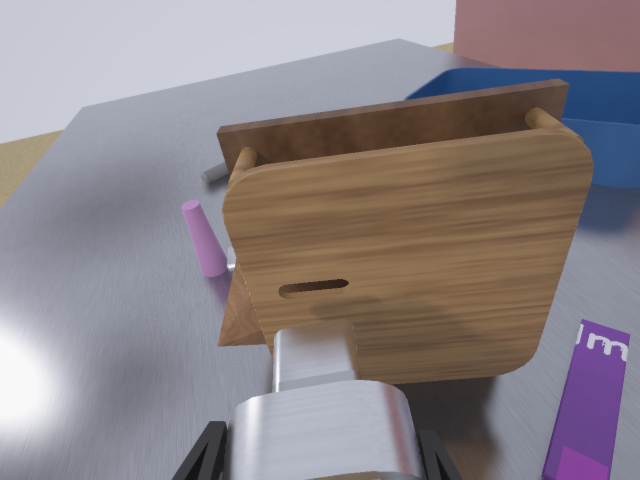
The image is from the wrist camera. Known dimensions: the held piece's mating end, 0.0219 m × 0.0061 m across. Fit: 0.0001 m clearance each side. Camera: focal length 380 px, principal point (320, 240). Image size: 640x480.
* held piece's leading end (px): (313, 329)
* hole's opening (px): (314, 289)
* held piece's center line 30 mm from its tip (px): (320, 448)
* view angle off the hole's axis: 44°

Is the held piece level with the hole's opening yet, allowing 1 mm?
no
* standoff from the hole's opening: 1.57 cm
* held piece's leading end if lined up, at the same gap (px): (313, 330)
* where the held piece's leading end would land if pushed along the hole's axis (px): (314, 289)

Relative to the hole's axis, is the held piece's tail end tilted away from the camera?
yes

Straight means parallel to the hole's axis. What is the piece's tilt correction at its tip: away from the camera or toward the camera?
The tip needs 5° away from the camera.

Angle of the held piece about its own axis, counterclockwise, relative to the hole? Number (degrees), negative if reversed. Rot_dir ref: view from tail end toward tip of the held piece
5

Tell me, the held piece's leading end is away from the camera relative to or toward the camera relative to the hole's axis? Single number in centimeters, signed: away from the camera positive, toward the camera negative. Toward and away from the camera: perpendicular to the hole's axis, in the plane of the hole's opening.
-0.01

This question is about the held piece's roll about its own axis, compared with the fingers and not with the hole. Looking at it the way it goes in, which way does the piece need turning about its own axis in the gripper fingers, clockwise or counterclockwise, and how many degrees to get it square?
13° clockwise

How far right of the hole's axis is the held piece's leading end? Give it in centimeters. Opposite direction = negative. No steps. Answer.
0.00
